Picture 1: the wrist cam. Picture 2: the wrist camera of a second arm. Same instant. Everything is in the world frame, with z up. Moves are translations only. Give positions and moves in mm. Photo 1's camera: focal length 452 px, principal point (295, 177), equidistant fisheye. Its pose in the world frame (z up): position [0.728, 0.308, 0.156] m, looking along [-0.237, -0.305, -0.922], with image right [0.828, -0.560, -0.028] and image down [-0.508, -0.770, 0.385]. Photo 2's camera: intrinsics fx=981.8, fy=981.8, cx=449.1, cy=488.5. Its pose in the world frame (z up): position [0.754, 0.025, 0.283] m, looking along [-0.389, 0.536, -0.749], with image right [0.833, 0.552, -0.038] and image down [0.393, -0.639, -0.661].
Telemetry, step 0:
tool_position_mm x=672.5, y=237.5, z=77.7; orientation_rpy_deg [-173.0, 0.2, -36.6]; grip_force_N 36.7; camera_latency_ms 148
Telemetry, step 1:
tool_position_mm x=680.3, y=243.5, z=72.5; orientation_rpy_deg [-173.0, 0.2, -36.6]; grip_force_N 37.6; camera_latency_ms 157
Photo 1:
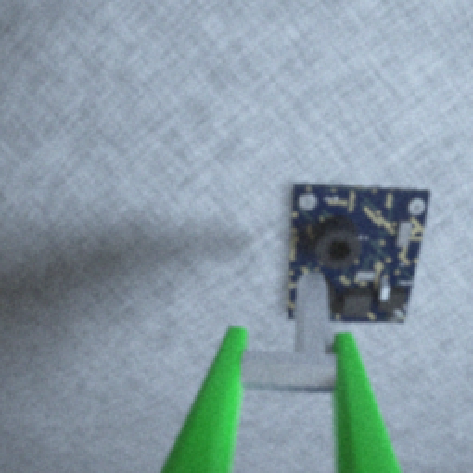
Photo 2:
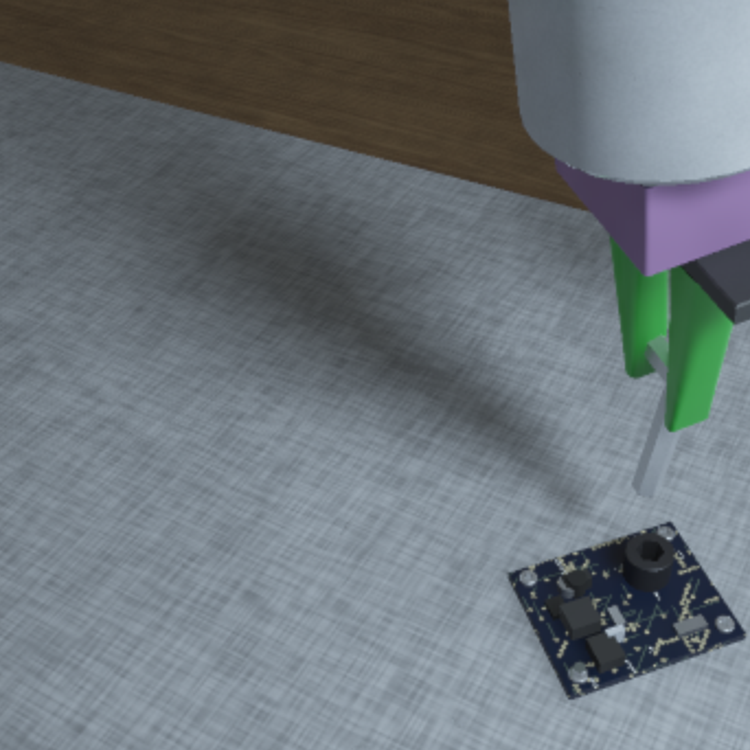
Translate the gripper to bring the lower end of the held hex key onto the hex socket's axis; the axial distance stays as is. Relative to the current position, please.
x=7.6, y=-6.2, z=0.0

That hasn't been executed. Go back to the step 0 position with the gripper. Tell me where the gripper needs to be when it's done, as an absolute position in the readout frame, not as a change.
x=672.5, y=237.5, z=77.7
